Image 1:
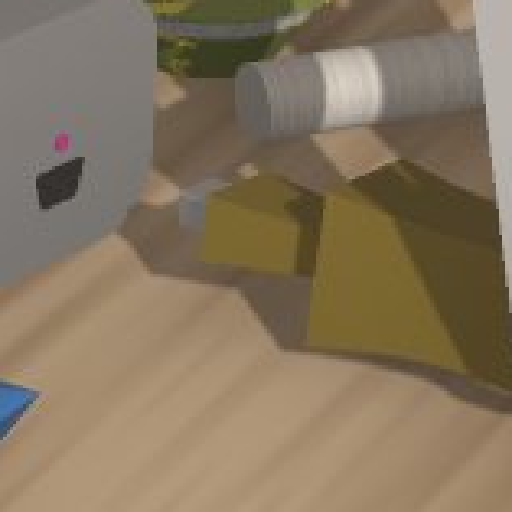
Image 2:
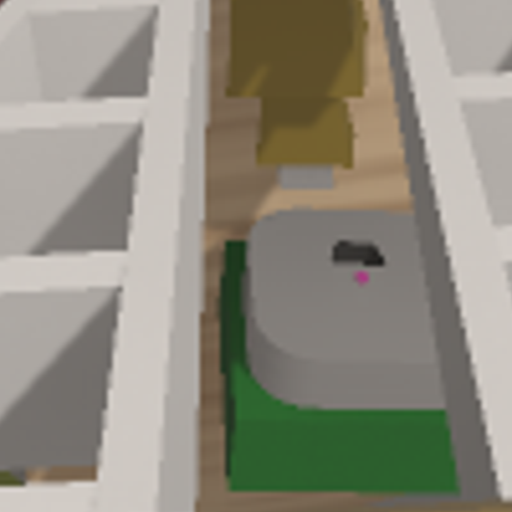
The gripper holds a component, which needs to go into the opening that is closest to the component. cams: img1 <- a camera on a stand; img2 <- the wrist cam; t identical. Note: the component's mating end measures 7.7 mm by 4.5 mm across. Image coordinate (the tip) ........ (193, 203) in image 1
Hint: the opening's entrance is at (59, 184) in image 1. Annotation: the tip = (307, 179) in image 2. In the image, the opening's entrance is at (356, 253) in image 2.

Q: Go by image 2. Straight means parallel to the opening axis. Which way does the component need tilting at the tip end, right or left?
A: Left
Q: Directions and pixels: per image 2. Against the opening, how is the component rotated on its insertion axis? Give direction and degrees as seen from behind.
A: Clockwise 9°
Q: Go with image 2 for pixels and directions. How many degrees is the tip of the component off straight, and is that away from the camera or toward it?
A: 2°, away from the camera
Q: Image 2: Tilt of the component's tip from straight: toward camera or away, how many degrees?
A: Away, 2°
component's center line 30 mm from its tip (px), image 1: (434, 274)
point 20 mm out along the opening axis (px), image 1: (199, 243)
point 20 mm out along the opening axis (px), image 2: (374, 139)
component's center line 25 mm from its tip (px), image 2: (297, 28)
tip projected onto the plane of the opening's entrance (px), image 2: (298, 247)
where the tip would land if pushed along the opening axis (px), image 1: (109, 168)
